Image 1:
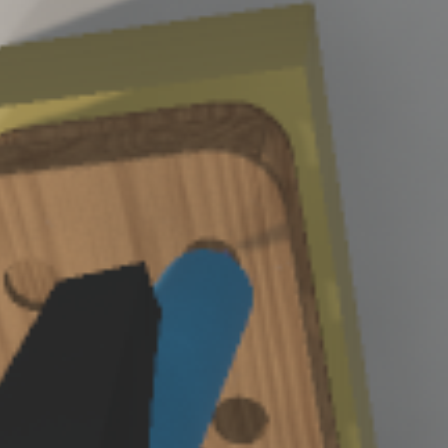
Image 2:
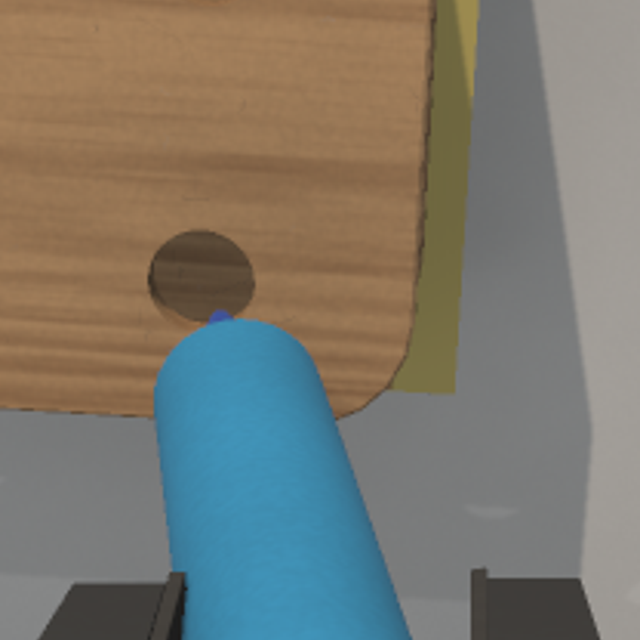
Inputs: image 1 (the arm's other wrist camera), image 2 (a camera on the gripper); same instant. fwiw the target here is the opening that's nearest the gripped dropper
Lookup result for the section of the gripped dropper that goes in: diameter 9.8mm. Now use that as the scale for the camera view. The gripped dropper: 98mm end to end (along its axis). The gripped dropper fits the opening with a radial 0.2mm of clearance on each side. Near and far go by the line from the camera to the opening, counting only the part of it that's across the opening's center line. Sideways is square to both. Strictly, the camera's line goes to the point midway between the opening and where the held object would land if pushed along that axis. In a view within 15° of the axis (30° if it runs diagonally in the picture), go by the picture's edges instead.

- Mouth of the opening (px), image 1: (210, 265)
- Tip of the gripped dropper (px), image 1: (225, 256)
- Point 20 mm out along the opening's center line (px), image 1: (196, 322)
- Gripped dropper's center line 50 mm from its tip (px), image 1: (173, 357)
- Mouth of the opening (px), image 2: (201, 282)
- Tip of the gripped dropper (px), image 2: (220, 319)
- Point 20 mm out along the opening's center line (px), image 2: (170, 345)
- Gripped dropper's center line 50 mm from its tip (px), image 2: (266, 523)
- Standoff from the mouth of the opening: 0.2 cm
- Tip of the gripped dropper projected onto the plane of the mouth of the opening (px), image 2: (222, 314)
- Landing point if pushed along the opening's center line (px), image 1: (226, 252)

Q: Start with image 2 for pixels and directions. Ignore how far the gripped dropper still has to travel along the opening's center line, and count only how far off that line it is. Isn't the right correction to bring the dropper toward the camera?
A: Yes

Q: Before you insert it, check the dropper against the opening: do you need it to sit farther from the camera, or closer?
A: Closer

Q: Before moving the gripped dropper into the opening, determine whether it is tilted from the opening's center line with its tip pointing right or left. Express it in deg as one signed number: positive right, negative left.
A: -10
